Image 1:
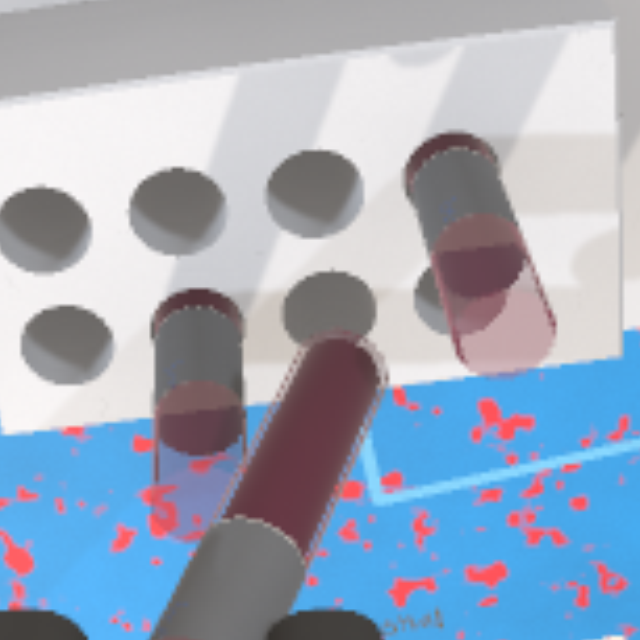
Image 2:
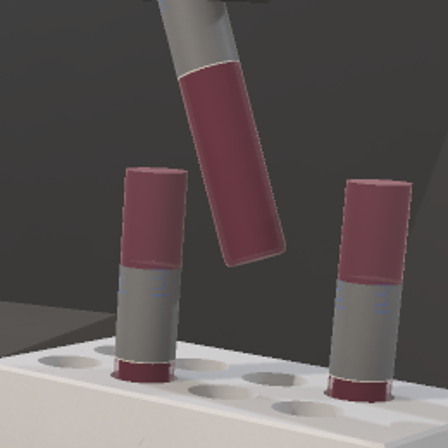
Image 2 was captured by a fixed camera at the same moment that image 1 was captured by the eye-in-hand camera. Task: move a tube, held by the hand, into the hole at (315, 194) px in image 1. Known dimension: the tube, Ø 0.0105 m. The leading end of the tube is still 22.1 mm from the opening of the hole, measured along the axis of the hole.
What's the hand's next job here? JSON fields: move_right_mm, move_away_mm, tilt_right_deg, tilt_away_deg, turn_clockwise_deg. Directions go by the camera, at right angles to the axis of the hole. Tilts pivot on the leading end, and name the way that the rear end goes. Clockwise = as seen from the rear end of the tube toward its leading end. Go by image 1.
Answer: {"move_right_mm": -0.1, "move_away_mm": -10.1, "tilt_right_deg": 21, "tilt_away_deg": -1, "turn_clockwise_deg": 0}
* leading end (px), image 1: x=344, y=364
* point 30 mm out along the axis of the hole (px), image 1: x=337, y=325
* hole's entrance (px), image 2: x=275, y=379
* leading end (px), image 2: x=256, y=259
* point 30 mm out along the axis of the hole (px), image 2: x=289, y=208
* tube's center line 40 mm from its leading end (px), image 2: x=198, y=29
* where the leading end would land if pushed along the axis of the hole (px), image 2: x=246, y=387
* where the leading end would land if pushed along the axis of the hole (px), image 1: x=328, y=267
